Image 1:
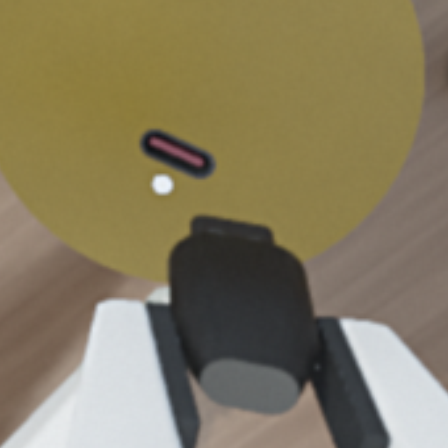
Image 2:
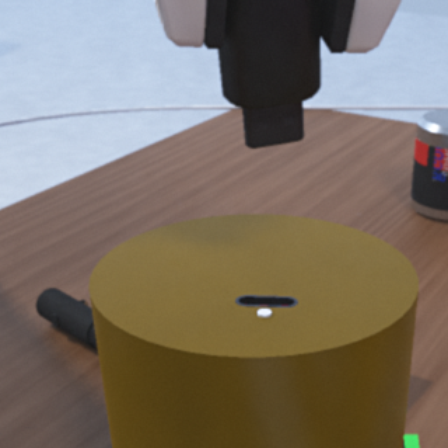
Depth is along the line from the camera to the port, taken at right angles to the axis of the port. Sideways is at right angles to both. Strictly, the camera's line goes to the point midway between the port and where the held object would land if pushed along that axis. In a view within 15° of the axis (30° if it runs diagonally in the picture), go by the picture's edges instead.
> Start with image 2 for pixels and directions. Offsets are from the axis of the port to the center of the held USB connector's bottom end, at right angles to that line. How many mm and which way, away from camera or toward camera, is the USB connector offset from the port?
1.0 mm away from the camera.

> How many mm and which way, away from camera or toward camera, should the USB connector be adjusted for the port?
1.0 mm toward the camera.

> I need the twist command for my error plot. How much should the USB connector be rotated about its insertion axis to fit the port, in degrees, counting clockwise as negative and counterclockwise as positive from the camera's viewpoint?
-19°

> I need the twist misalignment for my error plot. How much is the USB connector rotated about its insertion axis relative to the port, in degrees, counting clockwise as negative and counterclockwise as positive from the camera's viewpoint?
19°

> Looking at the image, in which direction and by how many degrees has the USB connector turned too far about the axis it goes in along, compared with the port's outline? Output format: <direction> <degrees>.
counterclockwise 19

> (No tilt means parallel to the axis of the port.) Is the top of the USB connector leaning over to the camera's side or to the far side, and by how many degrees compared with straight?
To the camera's side, 13 degrees.

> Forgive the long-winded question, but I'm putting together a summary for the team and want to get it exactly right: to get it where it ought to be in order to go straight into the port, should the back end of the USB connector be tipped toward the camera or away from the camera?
Away

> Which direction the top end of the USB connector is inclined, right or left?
It is inclined to the left.

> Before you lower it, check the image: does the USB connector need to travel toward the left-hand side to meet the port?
Yes

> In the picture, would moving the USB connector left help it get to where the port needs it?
Yes
